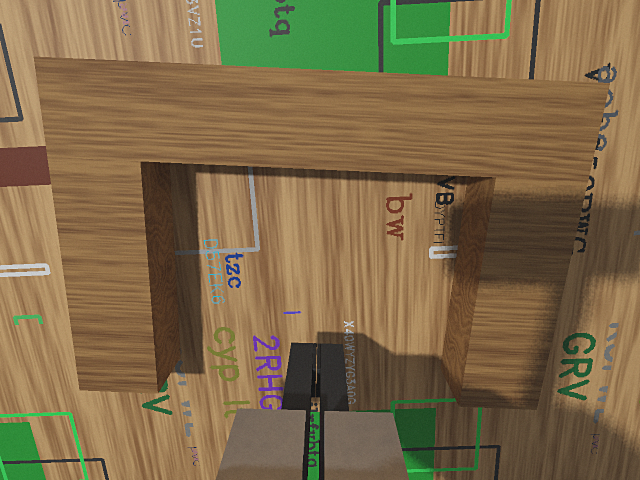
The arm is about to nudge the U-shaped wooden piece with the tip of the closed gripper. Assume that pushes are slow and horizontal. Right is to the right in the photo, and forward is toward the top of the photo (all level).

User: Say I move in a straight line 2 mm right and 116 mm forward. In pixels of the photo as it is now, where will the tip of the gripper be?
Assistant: [322, 0]

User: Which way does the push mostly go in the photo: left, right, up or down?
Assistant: up

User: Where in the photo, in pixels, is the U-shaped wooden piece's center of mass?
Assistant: [317, 205]

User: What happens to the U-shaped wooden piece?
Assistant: It slides along with almost no turn.

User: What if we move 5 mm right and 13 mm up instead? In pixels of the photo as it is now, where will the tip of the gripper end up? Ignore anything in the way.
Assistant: [330, 378]

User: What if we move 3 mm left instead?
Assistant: [307, 356]
